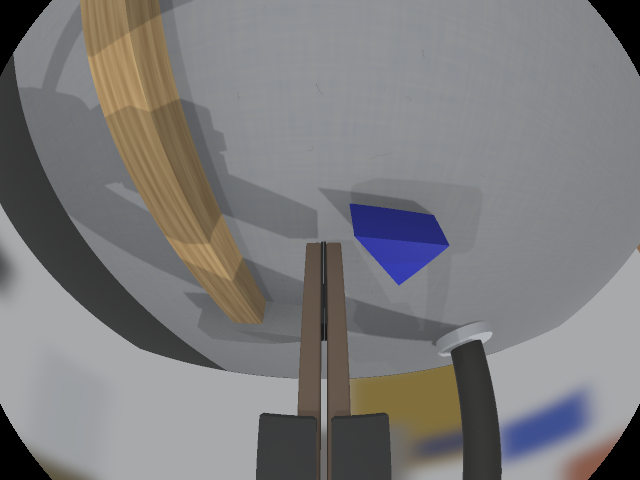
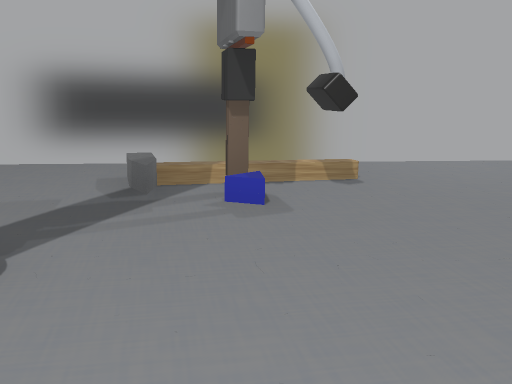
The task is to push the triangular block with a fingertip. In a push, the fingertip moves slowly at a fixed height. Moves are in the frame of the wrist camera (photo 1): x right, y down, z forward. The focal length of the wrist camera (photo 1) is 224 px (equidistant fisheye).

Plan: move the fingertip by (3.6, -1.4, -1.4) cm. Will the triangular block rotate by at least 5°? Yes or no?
Yes

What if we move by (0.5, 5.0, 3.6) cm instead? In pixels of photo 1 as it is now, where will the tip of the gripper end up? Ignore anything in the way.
(330, 322)
